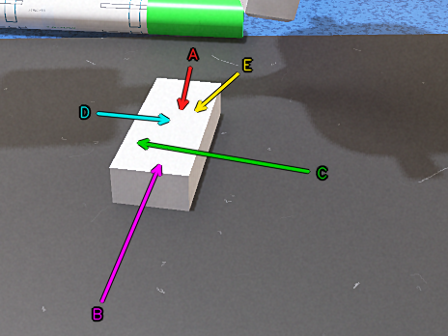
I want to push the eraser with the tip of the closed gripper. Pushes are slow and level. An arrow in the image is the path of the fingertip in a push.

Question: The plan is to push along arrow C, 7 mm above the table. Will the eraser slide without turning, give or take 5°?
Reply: No
